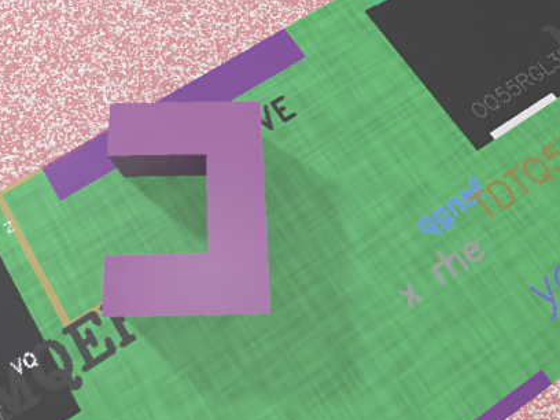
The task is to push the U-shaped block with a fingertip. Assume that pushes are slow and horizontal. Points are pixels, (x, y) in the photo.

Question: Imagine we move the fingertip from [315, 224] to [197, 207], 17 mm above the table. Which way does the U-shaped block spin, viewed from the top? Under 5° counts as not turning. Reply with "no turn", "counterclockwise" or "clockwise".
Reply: no turn
